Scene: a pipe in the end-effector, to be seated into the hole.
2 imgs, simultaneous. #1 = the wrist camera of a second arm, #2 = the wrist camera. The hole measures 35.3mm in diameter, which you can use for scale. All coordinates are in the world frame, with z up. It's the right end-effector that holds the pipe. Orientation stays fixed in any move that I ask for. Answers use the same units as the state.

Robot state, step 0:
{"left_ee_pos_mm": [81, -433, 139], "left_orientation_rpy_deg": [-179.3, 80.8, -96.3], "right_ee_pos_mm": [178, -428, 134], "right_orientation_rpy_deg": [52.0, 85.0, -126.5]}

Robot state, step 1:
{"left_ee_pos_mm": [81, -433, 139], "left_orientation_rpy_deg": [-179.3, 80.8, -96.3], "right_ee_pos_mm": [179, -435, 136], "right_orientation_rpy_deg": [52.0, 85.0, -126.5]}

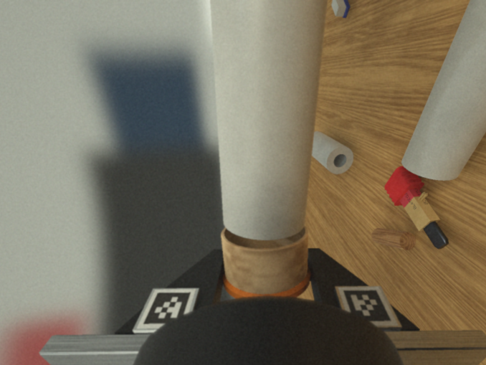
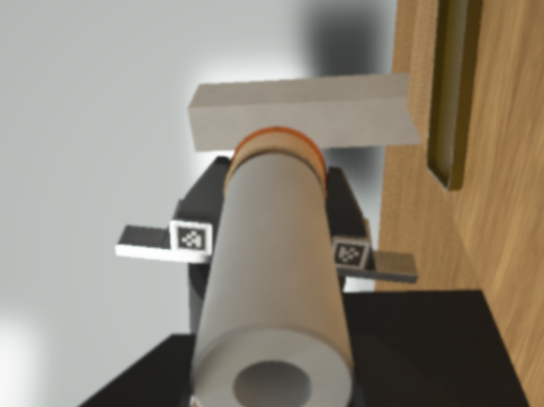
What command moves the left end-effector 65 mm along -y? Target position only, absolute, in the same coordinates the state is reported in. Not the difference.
[81, -498, 139]
